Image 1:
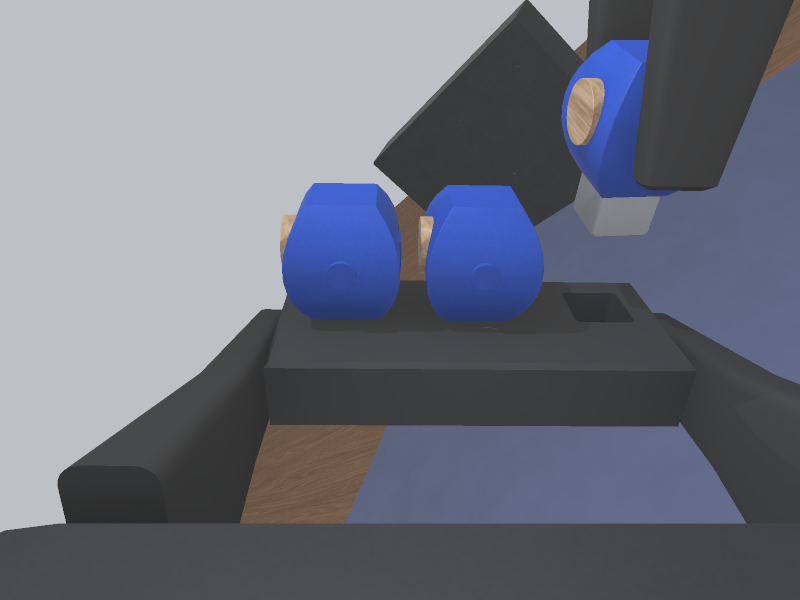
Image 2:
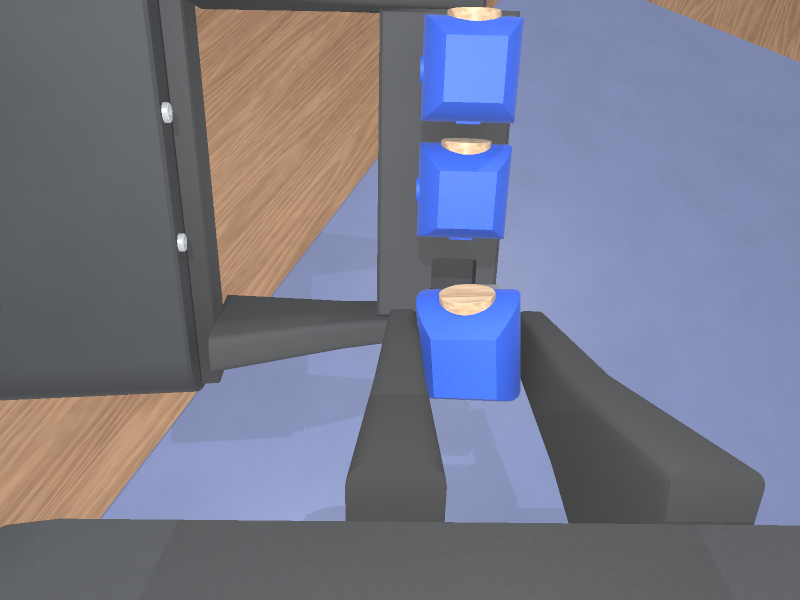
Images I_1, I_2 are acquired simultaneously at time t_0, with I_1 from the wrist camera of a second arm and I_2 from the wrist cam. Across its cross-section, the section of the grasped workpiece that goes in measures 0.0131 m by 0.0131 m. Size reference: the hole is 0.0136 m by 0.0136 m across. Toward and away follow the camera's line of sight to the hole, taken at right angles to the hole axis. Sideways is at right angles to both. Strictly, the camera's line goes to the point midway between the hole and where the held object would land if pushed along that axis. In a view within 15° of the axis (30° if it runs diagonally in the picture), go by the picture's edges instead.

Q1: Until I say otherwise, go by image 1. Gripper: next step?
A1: Tilt the grasped workpiece's rear end 4° left and 9° farther from the camera, pivoting on its tip. Turn it 6° clockwise, as seen from its rear end. Move the grasped workpiece 1.6 mm right and 5.3 mm closer to the camera. Then push it straight in.
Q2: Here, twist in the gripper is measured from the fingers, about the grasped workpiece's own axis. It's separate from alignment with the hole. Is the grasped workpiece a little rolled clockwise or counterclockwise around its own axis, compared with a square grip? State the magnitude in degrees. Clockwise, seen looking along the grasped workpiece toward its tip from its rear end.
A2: counterclockwise, 6°
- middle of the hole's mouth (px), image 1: (596, 306)
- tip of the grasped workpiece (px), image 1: (608, 220)
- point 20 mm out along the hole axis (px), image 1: (614, 229)
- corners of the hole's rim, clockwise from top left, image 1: (561, 292), (615, 293), (635, 322), (576, 322)
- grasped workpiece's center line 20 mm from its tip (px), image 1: (634, 137)
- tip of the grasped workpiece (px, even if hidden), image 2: (477, 306)
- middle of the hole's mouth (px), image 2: (453, 279)
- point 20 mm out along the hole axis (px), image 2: (457, 303)
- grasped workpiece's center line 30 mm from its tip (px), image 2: (466, 354)
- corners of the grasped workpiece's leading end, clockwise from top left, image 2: (453, 284), (499, 284), (500, 327), (455, 326)
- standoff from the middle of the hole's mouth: 19.8 mm
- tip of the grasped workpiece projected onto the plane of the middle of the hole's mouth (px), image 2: (471, 282)
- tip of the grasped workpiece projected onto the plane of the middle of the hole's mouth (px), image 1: (592, 295)
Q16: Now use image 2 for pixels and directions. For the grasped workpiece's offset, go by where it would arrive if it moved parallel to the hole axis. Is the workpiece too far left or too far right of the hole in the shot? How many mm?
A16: Right, 5.1 mm
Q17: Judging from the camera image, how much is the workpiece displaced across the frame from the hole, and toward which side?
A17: 5.1 mm toward the right
